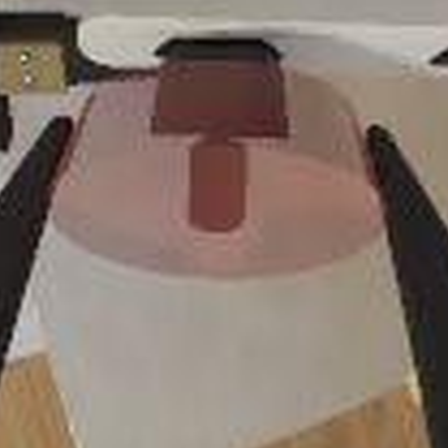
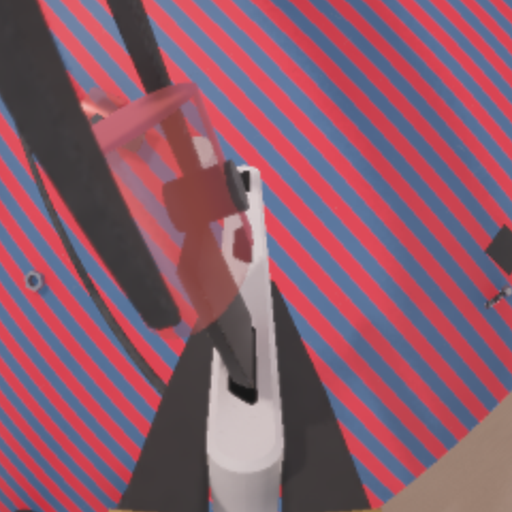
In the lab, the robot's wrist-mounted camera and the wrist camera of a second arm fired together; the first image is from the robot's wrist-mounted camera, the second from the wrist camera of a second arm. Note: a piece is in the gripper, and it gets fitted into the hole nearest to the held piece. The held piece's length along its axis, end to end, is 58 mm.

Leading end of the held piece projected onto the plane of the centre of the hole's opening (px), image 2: (243, 359)
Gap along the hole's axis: 2 mm
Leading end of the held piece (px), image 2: (243, 353)
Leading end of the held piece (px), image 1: (222, 56)
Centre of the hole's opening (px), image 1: (218, 49)
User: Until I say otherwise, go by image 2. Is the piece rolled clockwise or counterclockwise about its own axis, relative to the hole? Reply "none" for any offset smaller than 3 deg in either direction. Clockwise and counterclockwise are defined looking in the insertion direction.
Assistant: none
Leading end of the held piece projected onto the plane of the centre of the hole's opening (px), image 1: (222, 50)
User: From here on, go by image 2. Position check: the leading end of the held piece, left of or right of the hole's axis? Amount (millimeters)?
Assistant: 0 mm
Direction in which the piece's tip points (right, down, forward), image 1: [0.03, -0.34, 0.94]
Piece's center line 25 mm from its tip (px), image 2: (200, 265)
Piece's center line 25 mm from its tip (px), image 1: (220, 114)
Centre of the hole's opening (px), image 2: (242, 361)
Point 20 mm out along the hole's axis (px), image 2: (242, 289)
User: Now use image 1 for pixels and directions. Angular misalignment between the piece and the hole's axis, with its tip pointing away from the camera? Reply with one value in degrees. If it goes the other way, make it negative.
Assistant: 20
